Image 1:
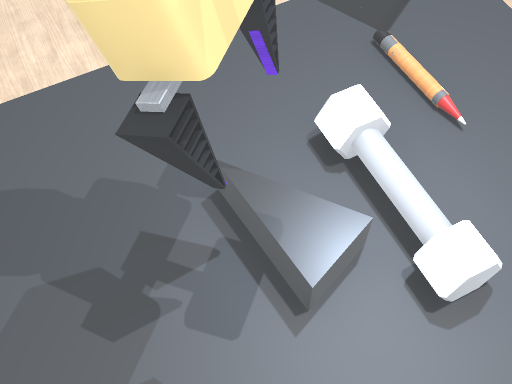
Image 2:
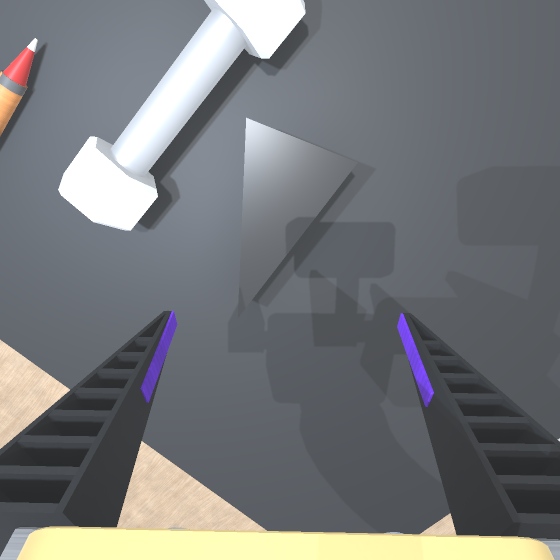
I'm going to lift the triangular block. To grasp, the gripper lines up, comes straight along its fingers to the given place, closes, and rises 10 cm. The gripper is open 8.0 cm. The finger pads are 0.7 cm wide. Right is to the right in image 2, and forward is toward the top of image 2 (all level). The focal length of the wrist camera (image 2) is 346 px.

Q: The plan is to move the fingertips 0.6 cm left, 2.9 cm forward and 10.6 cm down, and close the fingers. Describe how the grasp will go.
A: It's held firmly, and lifts cleanly.

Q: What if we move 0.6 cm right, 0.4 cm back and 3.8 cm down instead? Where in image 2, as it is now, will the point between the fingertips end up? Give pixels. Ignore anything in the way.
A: (300, 293)

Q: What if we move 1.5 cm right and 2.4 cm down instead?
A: (321, 296)

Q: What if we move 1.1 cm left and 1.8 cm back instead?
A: (256, 363)

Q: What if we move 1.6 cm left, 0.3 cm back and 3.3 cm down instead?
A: (250, 296)
